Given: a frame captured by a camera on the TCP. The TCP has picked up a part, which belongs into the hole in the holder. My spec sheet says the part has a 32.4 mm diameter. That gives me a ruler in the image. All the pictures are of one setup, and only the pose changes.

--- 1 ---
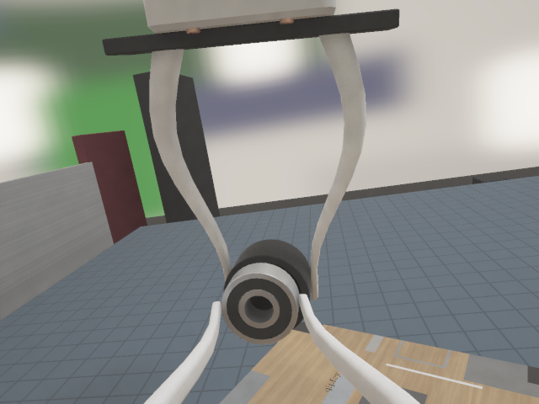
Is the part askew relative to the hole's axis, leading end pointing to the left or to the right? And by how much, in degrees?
0.0 degrees
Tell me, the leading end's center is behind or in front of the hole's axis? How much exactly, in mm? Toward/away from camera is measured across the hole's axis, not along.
In front, 2.4 mm
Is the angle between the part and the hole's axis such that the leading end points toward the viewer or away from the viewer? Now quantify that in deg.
0.0 degrees

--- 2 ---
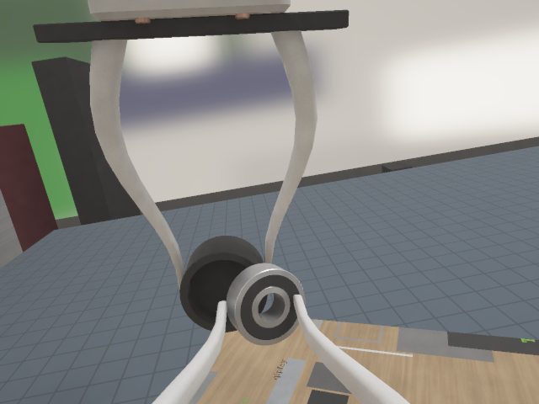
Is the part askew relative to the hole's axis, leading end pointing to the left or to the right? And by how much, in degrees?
Left, 20.2 degrees
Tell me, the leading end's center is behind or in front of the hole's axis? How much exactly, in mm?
In front, 0.6 mm
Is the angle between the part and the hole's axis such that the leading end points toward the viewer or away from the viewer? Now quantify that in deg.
Away, 8.8 degrees

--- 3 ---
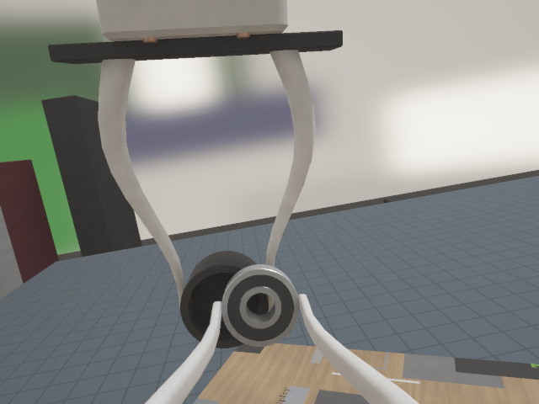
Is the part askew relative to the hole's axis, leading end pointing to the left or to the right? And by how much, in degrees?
Right, 1.0 degrees
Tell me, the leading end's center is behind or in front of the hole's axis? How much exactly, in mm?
In front, 5.4 mm
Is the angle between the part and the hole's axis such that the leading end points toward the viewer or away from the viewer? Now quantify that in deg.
Away, 7.8 degrees

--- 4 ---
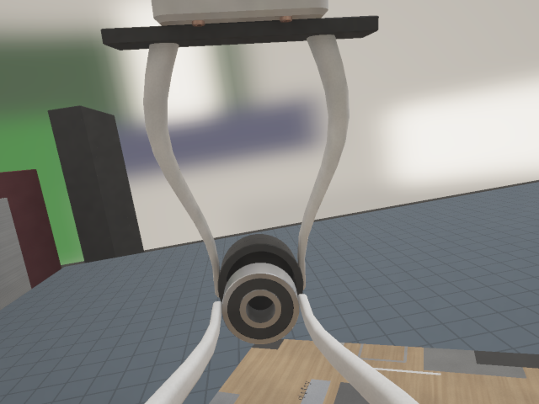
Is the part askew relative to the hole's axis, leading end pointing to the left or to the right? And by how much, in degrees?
Right, 2.3 degrees
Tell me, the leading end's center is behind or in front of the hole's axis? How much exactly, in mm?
Behind, 2.0 mm
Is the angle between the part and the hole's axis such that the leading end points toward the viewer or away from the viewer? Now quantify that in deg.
Toward, 5.5 degrees

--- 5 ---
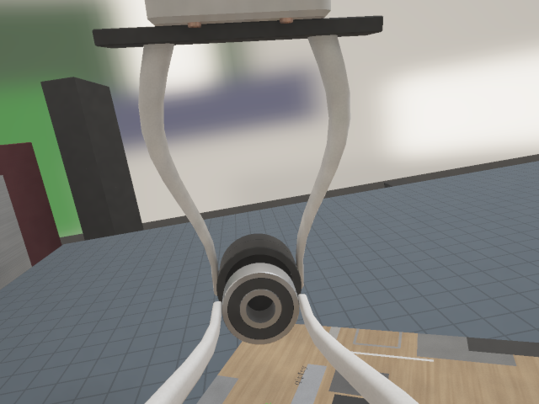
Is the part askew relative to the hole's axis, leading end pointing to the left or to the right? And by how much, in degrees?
Right, 0.1 degrees
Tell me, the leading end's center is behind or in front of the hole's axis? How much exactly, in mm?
Behind, 0.1 mm
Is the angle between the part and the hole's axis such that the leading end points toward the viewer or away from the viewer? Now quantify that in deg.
Away, 0.1 degrees

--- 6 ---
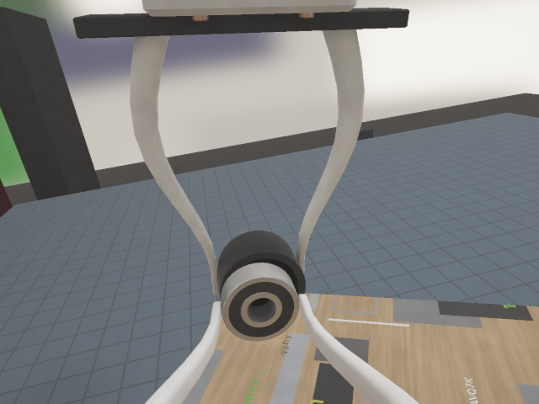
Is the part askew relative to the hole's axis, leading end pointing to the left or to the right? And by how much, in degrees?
Right, 0.5 degrees
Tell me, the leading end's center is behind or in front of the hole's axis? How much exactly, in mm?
In front, 2.9 mm
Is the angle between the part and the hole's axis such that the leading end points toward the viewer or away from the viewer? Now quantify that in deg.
Toward, 2.0 degrees
